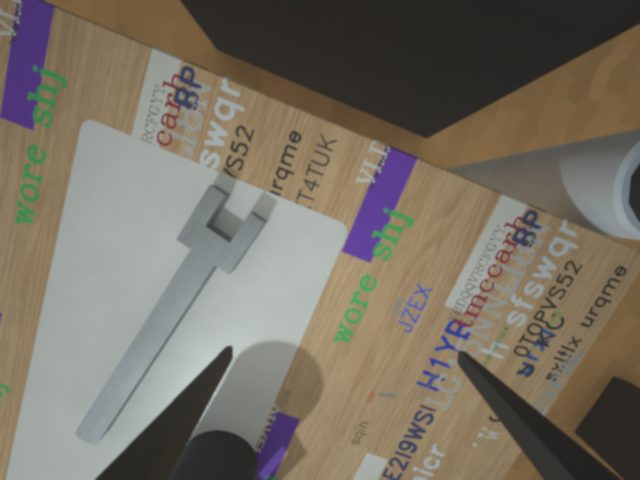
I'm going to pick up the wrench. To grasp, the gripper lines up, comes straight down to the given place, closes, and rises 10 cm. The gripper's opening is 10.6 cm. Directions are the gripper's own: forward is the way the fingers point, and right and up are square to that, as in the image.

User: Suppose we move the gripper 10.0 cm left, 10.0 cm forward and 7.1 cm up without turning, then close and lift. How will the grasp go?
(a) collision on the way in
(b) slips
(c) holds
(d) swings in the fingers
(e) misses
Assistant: d

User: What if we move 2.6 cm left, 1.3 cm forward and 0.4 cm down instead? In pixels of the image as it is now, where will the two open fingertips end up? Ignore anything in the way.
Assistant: (193, 341) and (394, 346)

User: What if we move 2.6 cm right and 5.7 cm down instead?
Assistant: (289, 453) and (497, 459)

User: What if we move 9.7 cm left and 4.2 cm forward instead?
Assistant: (107, 308) and (271, 311)
